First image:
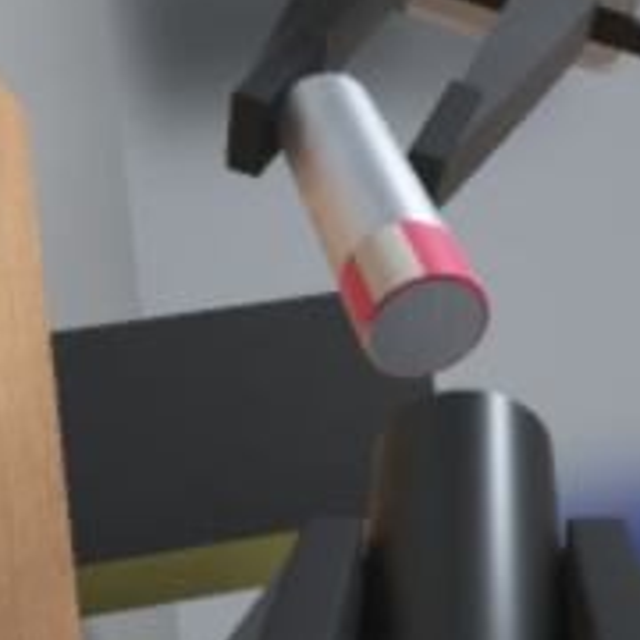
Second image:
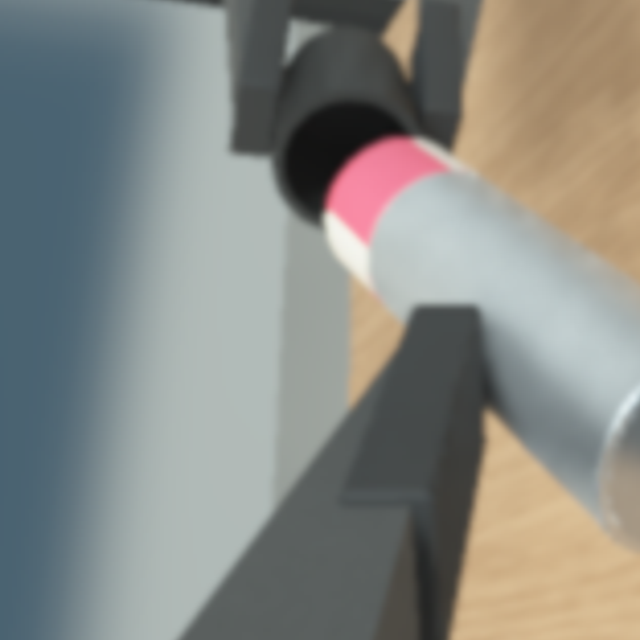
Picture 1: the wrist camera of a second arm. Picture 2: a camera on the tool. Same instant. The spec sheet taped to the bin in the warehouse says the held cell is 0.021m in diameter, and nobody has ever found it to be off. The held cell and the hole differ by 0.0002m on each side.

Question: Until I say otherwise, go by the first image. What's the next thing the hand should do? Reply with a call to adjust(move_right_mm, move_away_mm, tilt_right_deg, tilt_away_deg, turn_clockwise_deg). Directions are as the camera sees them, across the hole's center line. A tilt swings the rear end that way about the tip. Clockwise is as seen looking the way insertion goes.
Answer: adjust(5.8, 2.2, 20, 2, 0)
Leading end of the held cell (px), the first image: (428, 328)
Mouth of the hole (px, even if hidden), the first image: (464, 455)
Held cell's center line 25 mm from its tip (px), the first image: (384, 240)
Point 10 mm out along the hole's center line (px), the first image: (464, 406)
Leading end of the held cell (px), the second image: (396, 208)
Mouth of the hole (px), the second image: (350, 162)
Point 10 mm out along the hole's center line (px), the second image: (351, 183)
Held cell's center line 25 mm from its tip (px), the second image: (475, 274)
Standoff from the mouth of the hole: 0.025 m
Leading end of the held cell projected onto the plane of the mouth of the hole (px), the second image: (387, 153)
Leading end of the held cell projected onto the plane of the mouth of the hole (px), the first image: (423, 443)
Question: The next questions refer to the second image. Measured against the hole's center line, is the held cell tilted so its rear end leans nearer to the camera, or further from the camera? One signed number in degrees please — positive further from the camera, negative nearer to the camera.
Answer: 3
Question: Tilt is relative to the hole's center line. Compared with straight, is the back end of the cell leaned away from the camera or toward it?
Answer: Away from the camera
